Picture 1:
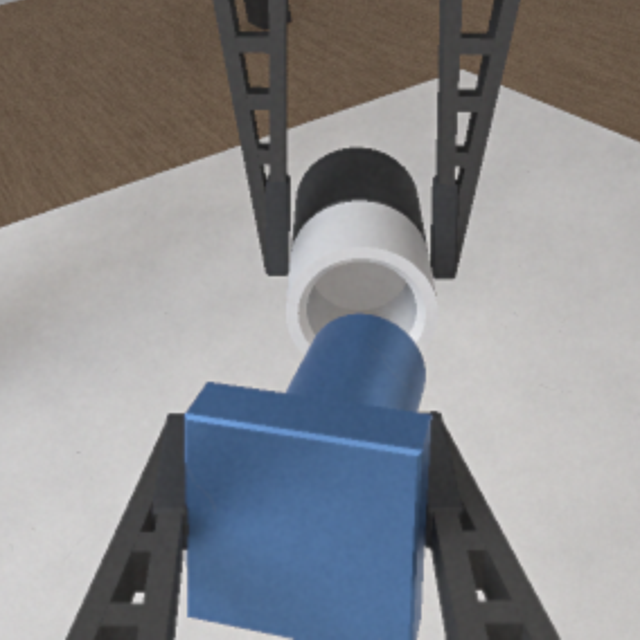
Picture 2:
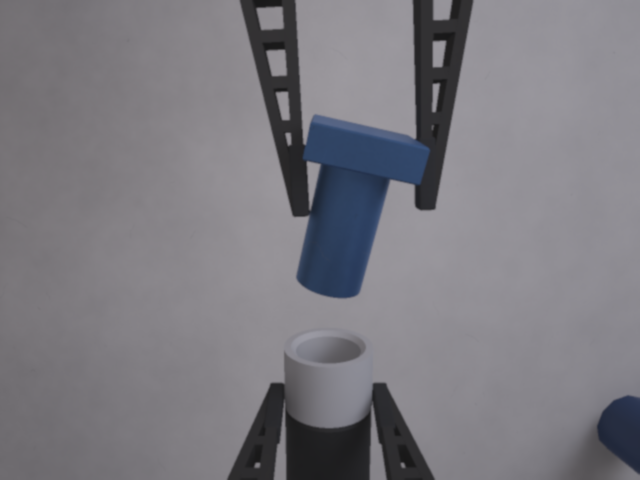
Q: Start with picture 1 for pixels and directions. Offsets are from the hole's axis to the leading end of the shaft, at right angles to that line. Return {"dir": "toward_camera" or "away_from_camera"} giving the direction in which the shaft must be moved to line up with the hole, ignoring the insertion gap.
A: {"dir": "away_from_camera"}

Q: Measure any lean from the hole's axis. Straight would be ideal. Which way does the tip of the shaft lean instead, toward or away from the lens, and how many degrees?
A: Away from the lens, 8°

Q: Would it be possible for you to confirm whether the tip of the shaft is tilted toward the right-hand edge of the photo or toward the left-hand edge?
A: It is tilted toward the right-hand edge.

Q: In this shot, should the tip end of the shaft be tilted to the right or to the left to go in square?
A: It should be tilted to the left.

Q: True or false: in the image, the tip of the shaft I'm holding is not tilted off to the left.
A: True
